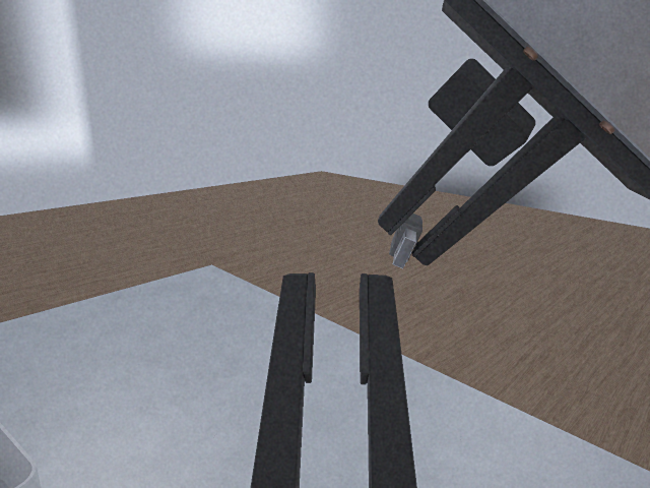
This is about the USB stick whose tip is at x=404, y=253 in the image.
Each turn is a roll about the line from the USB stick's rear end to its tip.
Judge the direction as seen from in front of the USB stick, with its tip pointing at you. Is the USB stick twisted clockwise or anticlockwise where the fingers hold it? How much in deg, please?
Anticlockwise, 20°
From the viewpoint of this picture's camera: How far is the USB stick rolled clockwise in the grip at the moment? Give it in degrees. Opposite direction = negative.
-20
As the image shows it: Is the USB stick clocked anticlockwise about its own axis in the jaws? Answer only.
Yes
